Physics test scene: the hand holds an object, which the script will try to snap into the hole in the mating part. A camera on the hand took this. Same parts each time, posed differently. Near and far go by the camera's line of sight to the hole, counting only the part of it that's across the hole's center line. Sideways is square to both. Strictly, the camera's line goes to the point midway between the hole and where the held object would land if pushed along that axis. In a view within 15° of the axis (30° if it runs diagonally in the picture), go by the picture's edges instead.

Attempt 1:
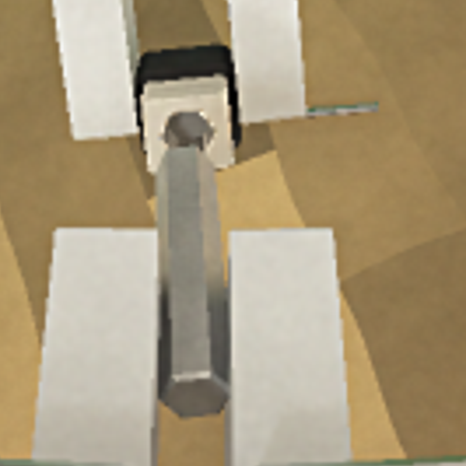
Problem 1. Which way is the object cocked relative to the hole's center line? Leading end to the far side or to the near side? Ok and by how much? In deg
15° to the near side

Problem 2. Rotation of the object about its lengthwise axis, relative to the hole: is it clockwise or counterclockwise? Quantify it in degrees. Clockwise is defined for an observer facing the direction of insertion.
2° counterclockwise

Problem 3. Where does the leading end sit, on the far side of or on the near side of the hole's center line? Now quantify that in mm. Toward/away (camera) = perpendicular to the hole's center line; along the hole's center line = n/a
3.3 mm to the near side

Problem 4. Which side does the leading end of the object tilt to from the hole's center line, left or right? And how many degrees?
2° left

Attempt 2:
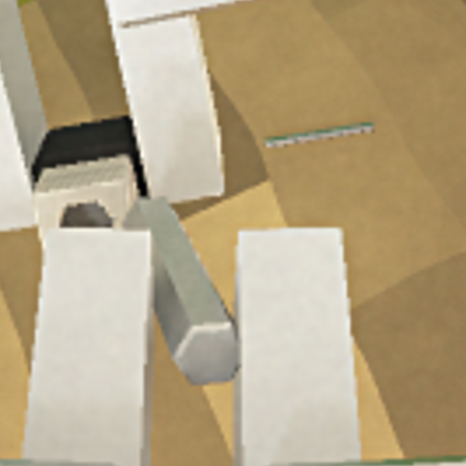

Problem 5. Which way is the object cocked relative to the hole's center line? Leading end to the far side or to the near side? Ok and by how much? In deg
5° to the far side

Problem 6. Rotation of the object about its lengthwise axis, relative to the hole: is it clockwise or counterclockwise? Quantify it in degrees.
11° clockwise

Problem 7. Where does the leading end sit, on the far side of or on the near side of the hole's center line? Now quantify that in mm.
3.4 mm to the near side

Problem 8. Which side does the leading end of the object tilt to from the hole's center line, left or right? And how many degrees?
10° left

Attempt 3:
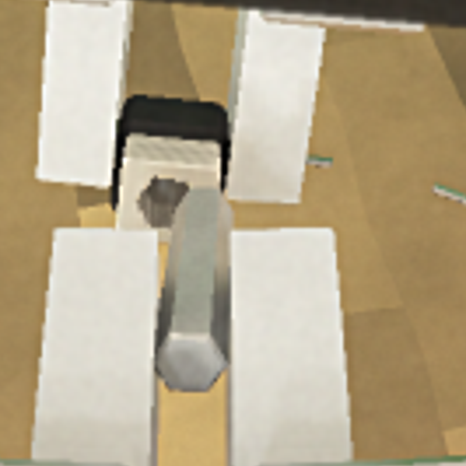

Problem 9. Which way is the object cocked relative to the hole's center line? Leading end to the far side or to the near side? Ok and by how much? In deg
0°

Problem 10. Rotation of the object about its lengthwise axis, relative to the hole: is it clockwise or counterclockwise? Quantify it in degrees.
5° counterclockwise

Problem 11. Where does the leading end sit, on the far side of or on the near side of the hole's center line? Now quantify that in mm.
0.2 mm to the near side

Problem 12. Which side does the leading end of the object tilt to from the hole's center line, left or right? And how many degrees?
2° right

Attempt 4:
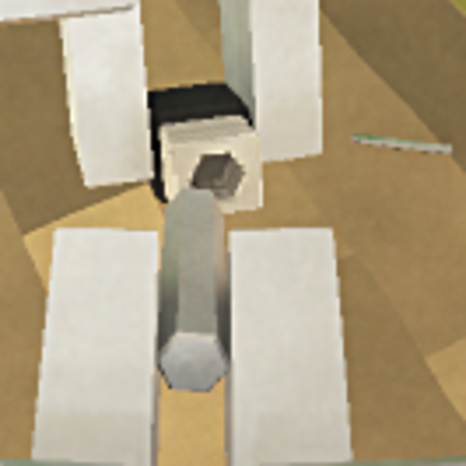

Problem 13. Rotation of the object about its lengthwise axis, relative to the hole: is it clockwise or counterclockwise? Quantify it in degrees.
11° clockwise

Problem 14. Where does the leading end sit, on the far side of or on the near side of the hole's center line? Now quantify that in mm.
3.4 mm to the near side

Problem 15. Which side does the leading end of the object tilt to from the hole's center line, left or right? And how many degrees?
10° right

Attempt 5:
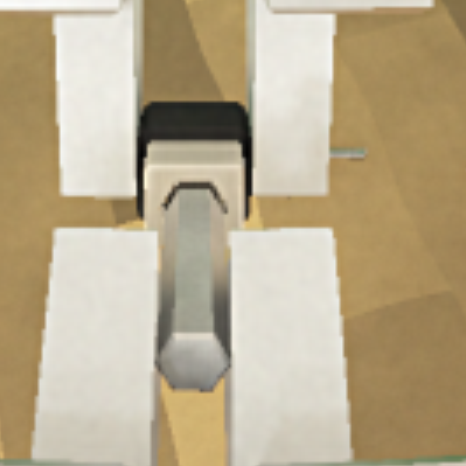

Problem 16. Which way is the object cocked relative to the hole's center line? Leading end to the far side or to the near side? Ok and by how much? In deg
0°

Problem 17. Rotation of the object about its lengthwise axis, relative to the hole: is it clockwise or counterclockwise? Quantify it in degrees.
0°

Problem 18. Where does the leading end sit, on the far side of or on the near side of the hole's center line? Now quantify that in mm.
0.0 mm

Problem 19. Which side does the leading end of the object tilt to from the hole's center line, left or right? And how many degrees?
0°

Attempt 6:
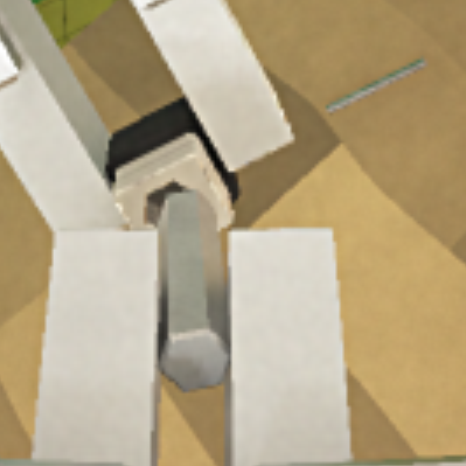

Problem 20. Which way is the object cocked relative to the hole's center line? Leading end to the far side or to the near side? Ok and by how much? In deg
0°

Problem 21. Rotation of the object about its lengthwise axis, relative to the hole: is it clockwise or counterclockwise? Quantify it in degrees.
16° clockwise

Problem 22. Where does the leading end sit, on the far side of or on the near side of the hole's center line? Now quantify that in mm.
1.3 mm to the near side

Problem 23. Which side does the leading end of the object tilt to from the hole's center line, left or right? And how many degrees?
0°

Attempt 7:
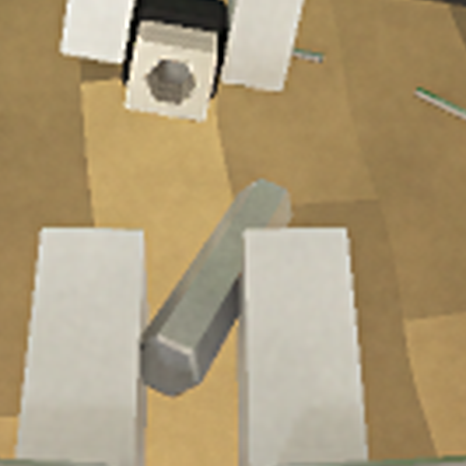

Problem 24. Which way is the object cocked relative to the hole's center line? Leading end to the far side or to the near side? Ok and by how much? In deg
3° to the far side

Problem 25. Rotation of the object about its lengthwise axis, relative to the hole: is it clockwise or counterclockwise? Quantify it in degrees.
7° clockwise

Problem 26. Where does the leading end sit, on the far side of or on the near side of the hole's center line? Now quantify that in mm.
3.2 mm to the far side

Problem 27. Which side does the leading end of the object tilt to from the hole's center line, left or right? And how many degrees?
16° right

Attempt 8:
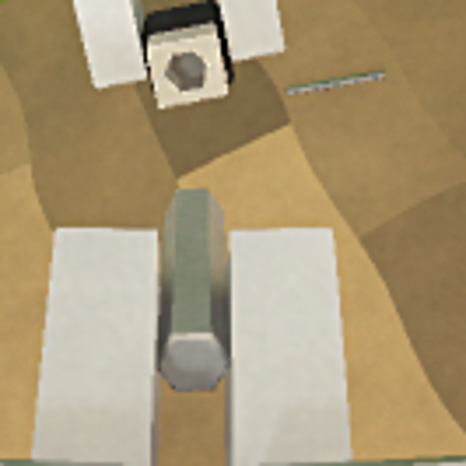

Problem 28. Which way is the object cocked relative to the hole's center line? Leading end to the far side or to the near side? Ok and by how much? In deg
0°

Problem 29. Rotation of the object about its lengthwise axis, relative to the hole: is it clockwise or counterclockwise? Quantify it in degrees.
8° clockwise

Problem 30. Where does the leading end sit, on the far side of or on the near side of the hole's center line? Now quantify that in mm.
3.1 mm to the far side

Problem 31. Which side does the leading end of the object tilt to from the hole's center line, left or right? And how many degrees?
0°
